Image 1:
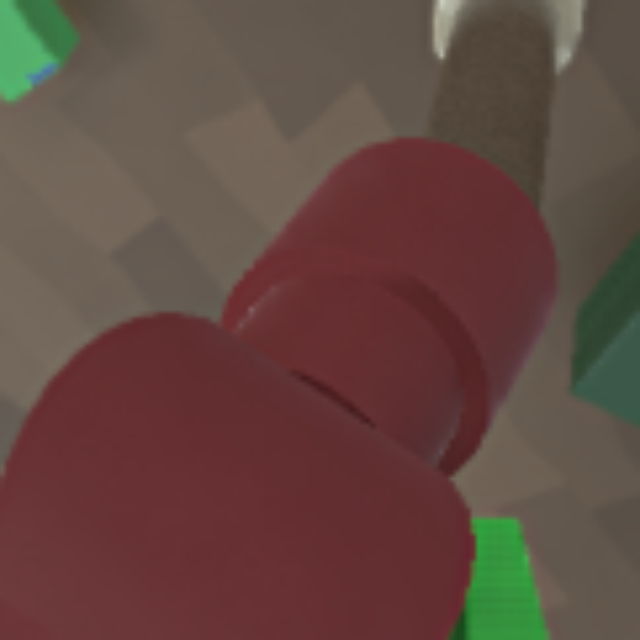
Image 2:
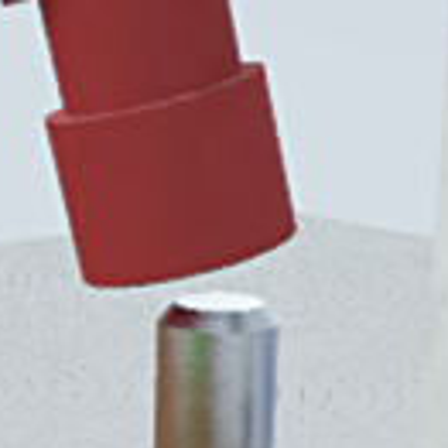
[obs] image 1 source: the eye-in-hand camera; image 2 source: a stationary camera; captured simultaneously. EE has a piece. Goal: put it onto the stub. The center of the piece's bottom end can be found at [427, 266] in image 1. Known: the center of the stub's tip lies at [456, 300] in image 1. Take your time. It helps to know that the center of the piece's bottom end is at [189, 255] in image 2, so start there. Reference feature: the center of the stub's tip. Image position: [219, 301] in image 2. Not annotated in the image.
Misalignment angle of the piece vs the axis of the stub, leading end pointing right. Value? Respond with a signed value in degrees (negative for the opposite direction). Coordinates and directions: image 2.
+14

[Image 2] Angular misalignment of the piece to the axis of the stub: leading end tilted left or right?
right

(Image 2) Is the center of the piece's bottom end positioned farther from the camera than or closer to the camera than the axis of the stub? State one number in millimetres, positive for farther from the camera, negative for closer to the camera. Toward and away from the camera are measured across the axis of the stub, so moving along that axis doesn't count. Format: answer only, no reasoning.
+5.7
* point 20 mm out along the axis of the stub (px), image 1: [432, 435]
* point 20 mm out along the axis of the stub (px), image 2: [226, 109]
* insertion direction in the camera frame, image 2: [-0.02, 0.91, 0.40]
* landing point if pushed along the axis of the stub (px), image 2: [188, 290]
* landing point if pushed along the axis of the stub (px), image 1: [432, 243]
